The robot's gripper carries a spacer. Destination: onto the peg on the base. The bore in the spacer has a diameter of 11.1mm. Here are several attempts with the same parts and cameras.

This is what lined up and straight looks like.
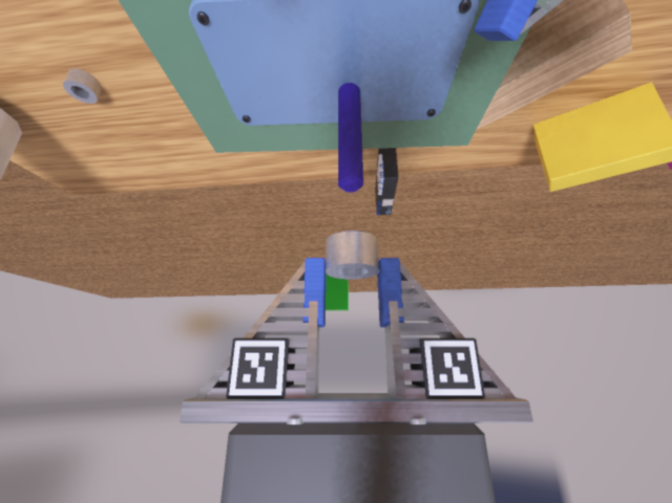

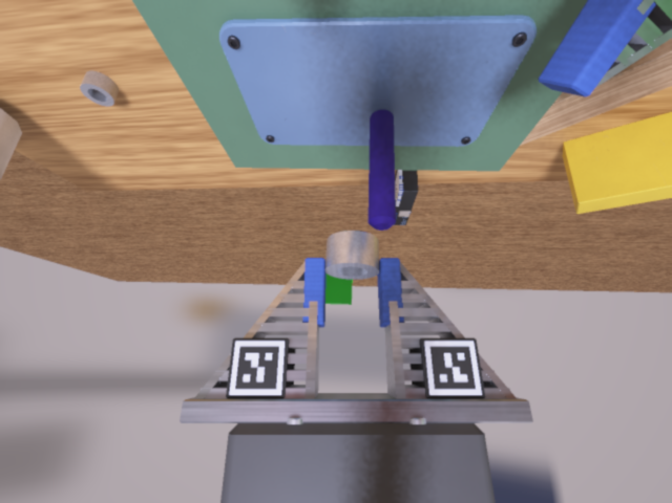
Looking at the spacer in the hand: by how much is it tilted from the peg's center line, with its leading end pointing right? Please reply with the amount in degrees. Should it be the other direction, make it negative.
0
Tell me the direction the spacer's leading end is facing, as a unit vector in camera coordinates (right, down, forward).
[0.04, -0.93, 0.36]

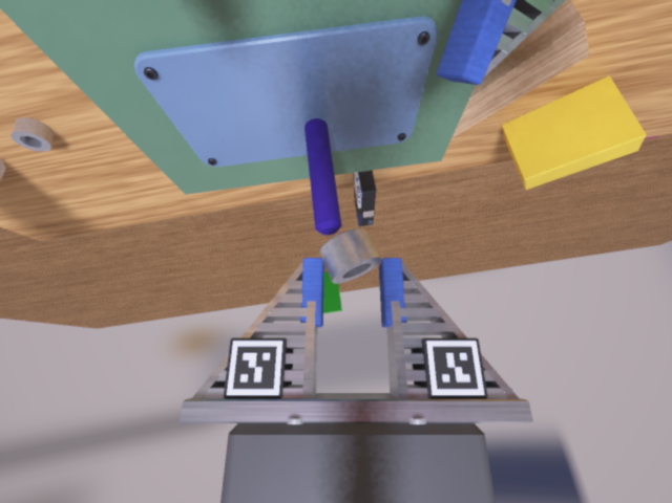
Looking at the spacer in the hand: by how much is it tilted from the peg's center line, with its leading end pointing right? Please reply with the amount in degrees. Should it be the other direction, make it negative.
-17
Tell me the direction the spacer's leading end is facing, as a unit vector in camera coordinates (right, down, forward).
[-0.40, -0.86, 0.32]

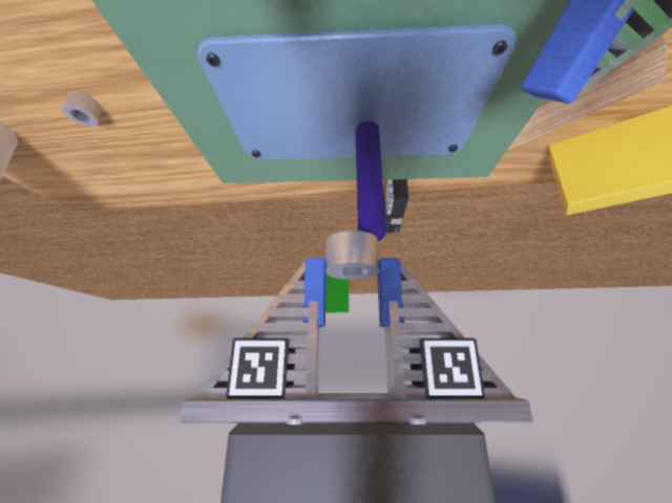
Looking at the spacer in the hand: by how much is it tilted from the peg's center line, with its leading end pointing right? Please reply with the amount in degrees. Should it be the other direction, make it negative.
0
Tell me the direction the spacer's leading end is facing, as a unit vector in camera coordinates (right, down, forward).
[0.00, -0.93, 0.36]

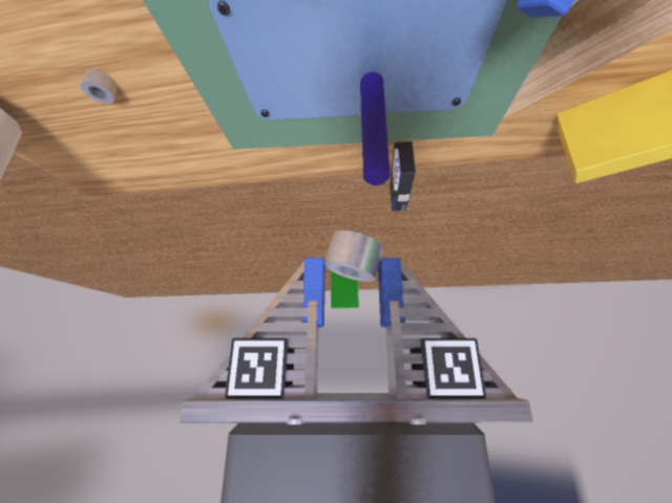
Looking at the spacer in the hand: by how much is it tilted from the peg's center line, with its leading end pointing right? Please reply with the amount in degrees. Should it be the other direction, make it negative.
18
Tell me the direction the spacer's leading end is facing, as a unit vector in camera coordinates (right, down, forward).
[0.31, -0.91, 0.29]

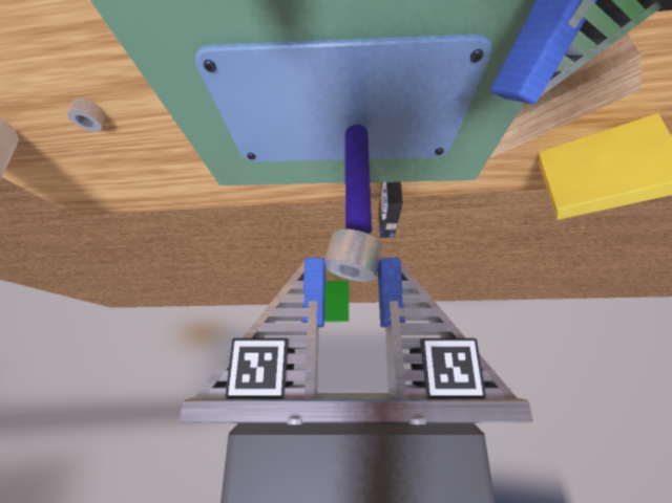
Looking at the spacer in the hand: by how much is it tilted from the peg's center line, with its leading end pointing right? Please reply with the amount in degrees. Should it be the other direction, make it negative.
15
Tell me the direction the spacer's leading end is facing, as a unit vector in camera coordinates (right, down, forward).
[0.27, -0.89, 0.36]

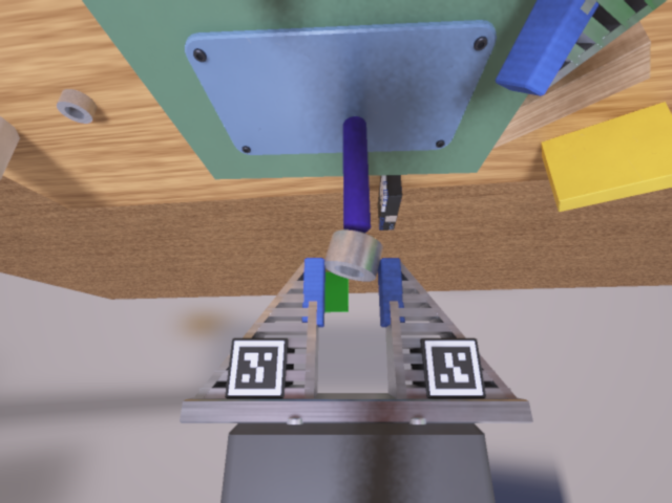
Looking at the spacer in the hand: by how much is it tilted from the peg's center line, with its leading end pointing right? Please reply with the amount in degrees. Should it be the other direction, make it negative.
16
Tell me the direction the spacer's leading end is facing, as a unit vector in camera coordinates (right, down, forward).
[0.27, -0.91, 0.32]

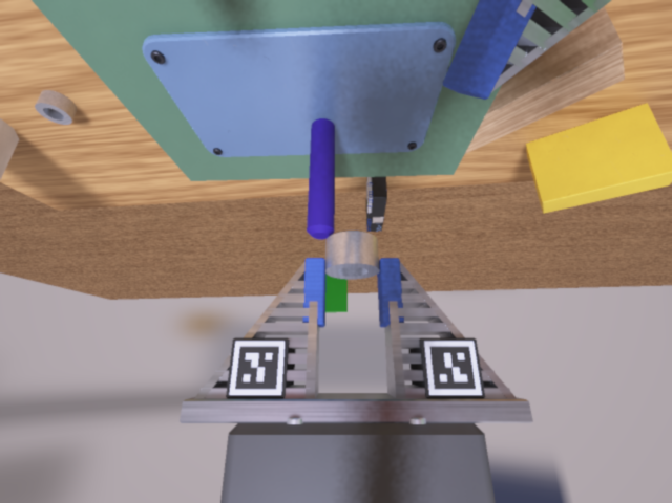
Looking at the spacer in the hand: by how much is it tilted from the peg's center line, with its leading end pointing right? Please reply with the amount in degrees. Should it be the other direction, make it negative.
0
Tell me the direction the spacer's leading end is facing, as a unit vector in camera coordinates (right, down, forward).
[0.00, -0.94, 0.35]
